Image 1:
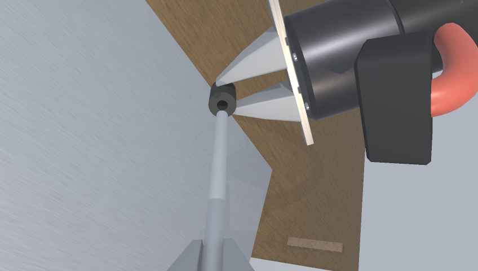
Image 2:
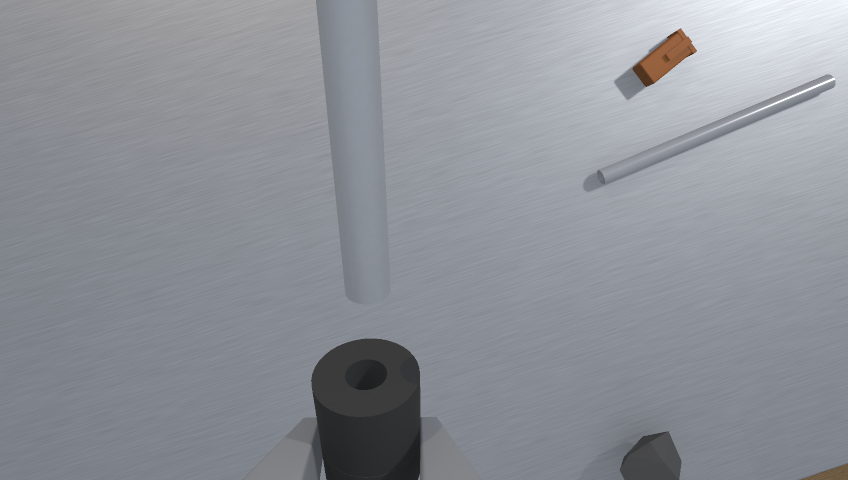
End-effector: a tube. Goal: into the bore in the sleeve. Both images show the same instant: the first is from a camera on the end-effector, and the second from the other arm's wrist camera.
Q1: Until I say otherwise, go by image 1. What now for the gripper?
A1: Shift the tube 2 mm to the far side. Then push it straight in.
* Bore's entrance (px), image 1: (222,105)
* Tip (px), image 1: (222,115)
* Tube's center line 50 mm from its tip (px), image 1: (218,165)
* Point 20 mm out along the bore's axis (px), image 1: (221,119)
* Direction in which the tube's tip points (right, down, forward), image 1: [-0.02, -0.51, 0.86]
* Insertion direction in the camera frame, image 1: [-0.02, -0.51, 0.86]
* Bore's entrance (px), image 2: (366,374)
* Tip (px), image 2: (368,290)
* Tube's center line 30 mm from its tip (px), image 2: (353,92)
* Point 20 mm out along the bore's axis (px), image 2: (357,277)
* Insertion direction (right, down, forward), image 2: [0.01, 0.86, 0.50]
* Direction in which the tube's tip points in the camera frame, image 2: [0.01, 0.86, 0.50]
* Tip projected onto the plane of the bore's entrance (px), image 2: (374,378)
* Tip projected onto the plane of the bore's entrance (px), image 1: (222,102)
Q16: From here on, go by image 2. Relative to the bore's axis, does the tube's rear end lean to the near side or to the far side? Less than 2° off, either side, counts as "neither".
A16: neither
